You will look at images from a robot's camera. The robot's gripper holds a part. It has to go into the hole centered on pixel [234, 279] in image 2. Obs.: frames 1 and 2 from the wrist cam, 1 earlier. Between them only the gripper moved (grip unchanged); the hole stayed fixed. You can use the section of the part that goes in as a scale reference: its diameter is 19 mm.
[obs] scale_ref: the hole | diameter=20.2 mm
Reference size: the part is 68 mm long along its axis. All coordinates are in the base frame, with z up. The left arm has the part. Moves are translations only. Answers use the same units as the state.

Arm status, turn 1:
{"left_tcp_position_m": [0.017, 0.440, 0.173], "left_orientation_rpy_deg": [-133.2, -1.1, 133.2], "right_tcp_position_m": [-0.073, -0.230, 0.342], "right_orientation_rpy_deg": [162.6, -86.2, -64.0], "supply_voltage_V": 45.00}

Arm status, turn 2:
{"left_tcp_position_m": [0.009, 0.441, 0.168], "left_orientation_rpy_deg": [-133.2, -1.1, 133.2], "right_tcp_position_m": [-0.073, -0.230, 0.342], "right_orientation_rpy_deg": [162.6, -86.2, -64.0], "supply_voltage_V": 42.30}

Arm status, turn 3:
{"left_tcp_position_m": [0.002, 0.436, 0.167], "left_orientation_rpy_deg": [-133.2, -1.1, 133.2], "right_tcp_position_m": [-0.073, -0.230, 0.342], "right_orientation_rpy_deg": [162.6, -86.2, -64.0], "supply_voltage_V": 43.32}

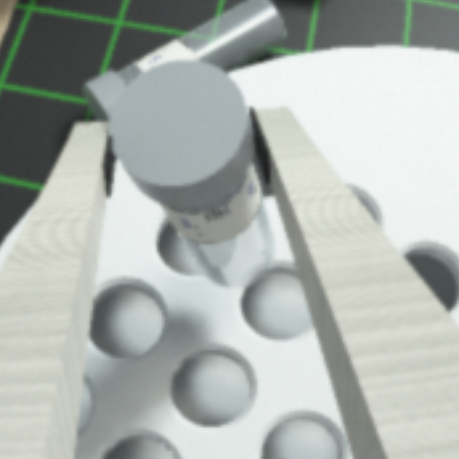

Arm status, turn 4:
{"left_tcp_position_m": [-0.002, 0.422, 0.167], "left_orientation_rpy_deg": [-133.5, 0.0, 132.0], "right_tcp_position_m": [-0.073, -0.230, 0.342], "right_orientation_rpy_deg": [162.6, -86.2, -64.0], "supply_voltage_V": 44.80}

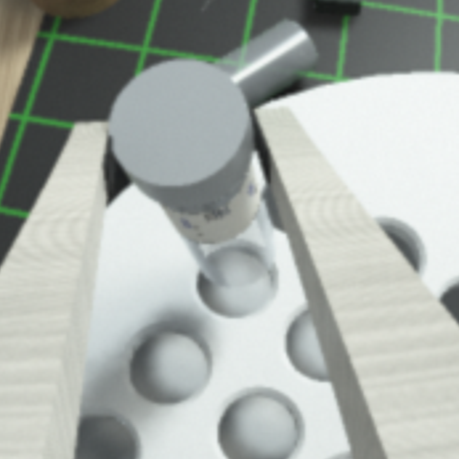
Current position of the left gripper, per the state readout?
[-0.002, 0.422, 0.167]
